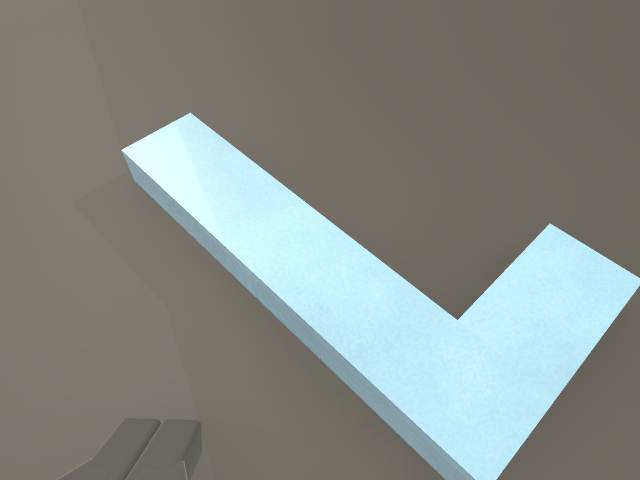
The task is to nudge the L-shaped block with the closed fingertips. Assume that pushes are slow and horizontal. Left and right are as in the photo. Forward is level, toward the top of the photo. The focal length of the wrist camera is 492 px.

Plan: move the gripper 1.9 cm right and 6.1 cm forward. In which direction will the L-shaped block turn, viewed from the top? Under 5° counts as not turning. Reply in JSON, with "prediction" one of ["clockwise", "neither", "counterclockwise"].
{"prediction": "clockwise"}
